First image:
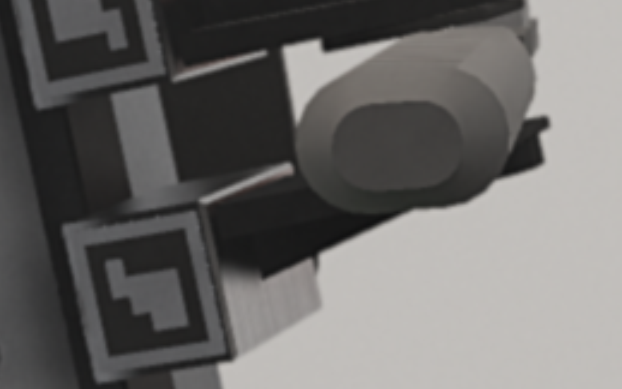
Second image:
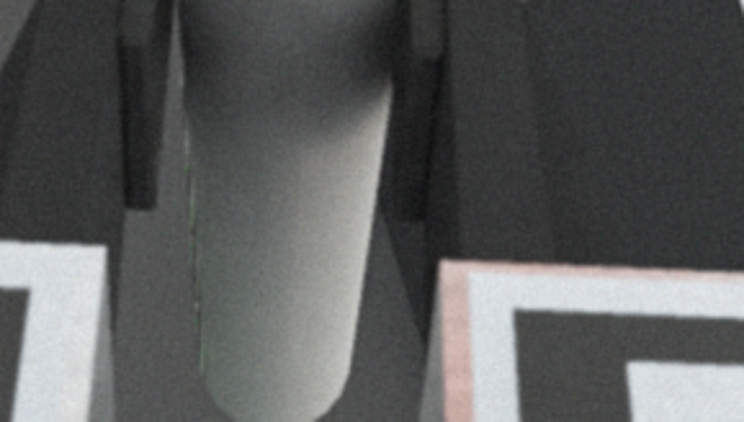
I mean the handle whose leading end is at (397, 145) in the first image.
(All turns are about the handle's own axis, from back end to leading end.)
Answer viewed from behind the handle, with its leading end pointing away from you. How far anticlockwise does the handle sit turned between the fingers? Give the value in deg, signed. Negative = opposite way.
8
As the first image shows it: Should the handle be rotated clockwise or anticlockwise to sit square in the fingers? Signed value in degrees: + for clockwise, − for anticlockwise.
-8
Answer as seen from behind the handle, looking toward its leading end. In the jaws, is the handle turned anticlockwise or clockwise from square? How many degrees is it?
Anticlockwise, 8 degrees
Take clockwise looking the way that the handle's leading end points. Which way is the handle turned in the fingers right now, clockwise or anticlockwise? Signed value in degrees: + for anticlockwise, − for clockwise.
8
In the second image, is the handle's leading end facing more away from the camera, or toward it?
Away
